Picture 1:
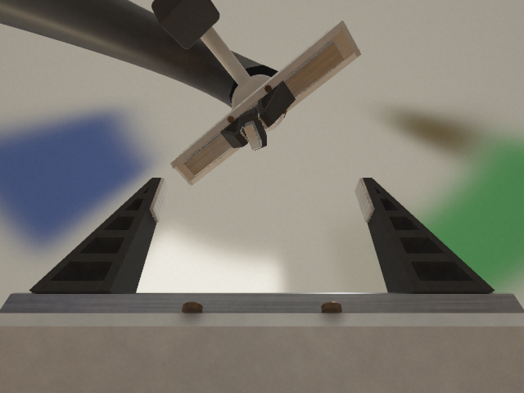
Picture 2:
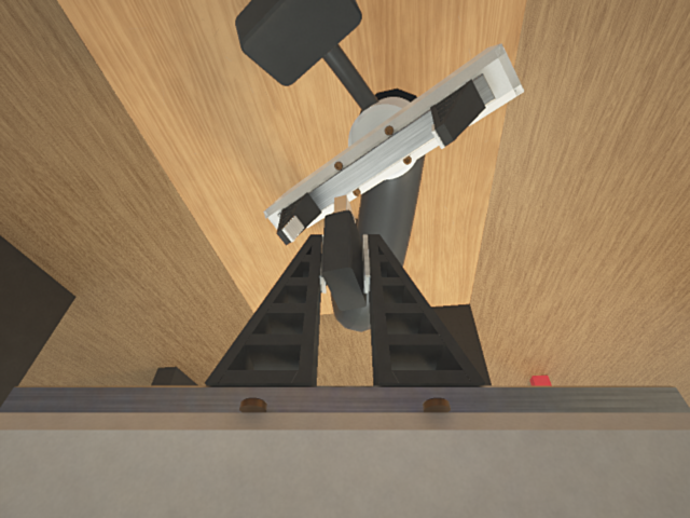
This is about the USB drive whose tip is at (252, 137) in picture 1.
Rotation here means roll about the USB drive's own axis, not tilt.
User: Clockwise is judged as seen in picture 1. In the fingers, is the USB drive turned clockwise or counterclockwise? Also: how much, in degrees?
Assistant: 15.8 degrees clockwise

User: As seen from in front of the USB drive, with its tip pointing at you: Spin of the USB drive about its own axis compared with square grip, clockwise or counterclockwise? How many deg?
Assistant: 15.8 degrees clockwise

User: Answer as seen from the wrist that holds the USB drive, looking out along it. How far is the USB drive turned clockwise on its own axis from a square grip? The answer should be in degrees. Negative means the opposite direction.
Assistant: -15.8

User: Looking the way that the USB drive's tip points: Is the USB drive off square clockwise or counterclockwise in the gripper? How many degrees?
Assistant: 15.8 degrees counterclockwise
